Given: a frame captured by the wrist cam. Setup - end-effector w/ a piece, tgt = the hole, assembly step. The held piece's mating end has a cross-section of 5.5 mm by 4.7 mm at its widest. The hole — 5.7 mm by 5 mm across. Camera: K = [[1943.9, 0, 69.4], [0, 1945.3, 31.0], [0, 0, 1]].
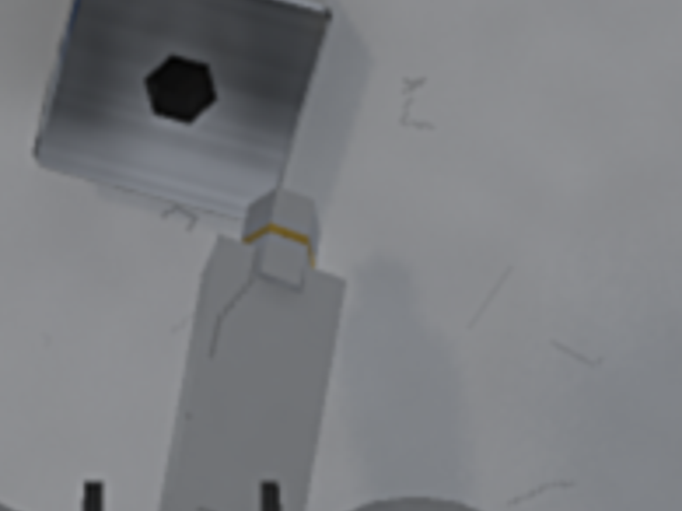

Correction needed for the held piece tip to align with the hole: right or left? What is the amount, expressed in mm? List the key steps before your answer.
Tip at (284, 216), hole at (180, 89)
Gap along the axis ≈ 18.4 mm
Pushed straight in, it lands at (271, 132)
Its miss has a component of 86.4 px right
Scale that way ≈ 12.6 px/mm
Offset = 86.4 / 12.6 = 6.9 mm
=> left, 6.9 mm

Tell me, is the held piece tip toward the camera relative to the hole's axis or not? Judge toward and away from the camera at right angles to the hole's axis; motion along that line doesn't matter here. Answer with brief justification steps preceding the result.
Tip at (284, 216), hole at (180, 89)
Gap along the axis ≈ 18.4 mm
Pushed straight in, it lands at (271, 132)
Its miss has a component of 50.4 px away from the camera
Scale that way ≈ 11.95 px/mm
Offset = 50.4 / 11.95 = 4.2 mm
=> no

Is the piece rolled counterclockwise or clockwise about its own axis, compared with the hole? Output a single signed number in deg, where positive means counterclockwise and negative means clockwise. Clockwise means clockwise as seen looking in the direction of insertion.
-4

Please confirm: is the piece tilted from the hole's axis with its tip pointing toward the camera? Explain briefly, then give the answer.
Tip at (284, 216)
20 mm back along its center line: (249, 408)
If it were straight, that would be at (304, 336)
The difference has a component of 75.3 px away from the camera
At about 14.88 px/mm, that's 75.3 / 14.88 = 5.1 mm
Its back end leans asin(5.1 / 20) = 15° that way, so its tip points toward the camera
=> yes

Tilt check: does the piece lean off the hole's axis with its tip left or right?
right
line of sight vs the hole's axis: 18°
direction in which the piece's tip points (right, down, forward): [0.20, -0.52, 0.83]
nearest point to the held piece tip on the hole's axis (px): (182, 168)
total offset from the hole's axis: 8.1 mm
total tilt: 18°
